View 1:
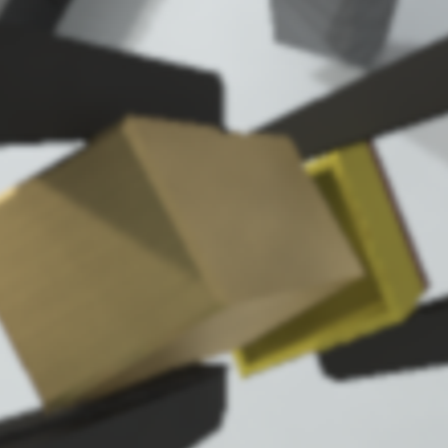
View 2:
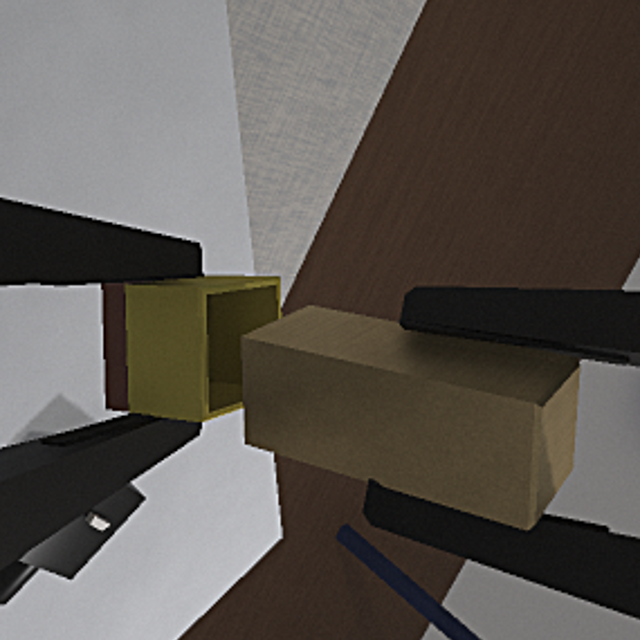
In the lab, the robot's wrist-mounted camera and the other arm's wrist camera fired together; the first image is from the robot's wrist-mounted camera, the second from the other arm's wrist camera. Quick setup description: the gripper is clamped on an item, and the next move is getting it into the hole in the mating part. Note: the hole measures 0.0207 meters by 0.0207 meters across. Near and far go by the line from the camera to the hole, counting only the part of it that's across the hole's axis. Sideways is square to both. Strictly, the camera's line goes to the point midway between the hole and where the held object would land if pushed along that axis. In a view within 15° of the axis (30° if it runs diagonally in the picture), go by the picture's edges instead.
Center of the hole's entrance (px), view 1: x=289, y=267
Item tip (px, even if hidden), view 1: x=261, y=244
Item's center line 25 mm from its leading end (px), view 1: x=193, y=252
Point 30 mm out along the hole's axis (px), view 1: x=221, y=312
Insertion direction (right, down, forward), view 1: [0.07, -0.05, 1.00]
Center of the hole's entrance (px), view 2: x=245, y=344
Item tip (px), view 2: x=275, y=370
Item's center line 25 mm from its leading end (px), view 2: x=394, y=400
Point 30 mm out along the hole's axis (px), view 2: x=387, y=355
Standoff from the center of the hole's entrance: 6 mm
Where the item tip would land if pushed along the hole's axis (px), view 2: x=246, y=368
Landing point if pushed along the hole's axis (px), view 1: x=274, y=237

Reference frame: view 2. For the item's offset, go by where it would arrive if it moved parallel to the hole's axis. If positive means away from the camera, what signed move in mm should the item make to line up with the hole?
-1 mm

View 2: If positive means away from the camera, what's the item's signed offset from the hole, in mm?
+1 mm

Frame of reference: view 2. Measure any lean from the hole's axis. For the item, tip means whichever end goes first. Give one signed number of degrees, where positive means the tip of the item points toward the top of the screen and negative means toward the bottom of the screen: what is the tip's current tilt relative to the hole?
7

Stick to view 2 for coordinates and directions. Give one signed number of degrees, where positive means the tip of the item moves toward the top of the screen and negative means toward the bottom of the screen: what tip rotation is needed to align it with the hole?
-7

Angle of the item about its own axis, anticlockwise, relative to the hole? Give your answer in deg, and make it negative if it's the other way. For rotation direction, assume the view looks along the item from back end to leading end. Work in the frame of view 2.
9

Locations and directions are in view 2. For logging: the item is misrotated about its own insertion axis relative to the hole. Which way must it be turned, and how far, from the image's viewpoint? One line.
clockwise 9 degrees

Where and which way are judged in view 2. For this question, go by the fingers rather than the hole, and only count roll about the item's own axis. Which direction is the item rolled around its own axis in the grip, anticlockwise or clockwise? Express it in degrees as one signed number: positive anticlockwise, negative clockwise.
30

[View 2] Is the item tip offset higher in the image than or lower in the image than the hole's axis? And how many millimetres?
4 mm lower
